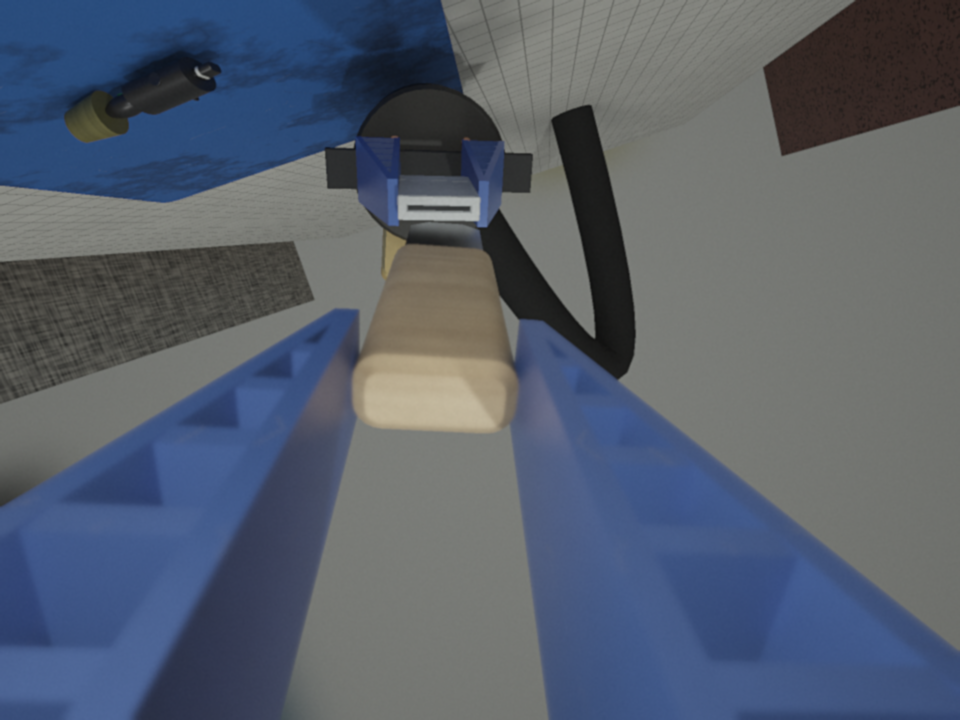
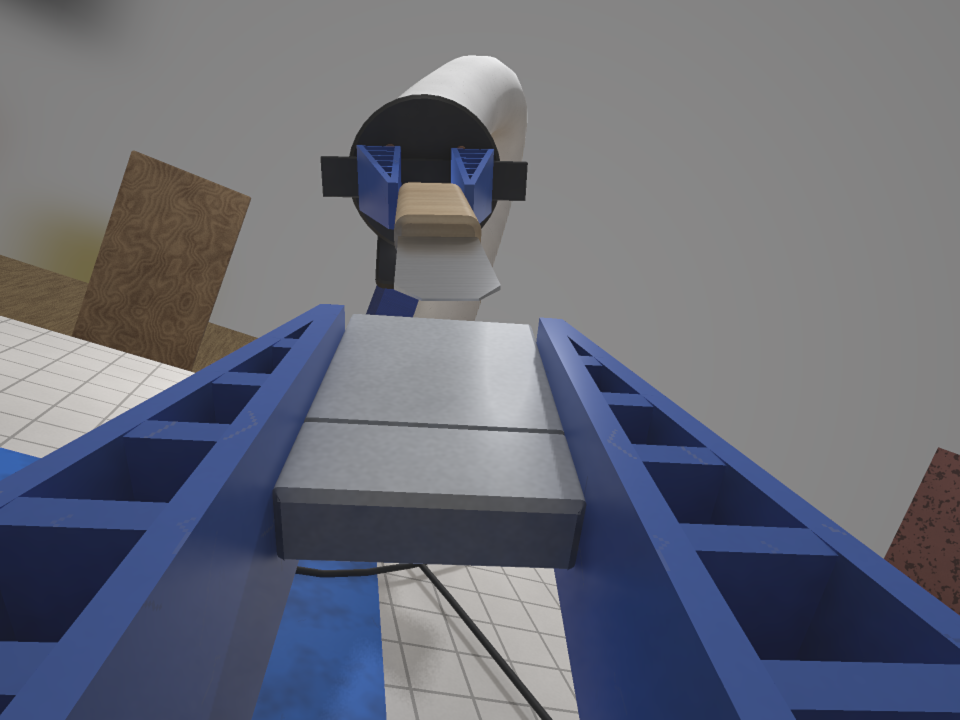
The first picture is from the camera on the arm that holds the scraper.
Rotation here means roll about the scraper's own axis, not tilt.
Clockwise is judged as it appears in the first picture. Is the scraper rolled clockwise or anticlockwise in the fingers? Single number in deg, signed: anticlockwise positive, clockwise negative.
0.0
